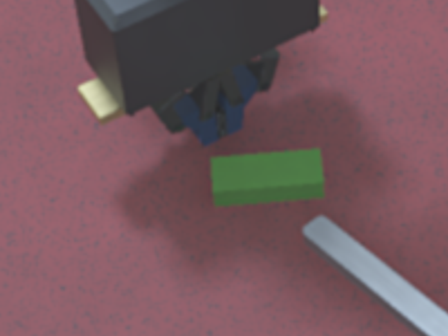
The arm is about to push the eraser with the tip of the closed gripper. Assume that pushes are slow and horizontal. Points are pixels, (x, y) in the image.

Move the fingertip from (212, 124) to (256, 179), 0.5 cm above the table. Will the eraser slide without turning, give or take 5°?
No.
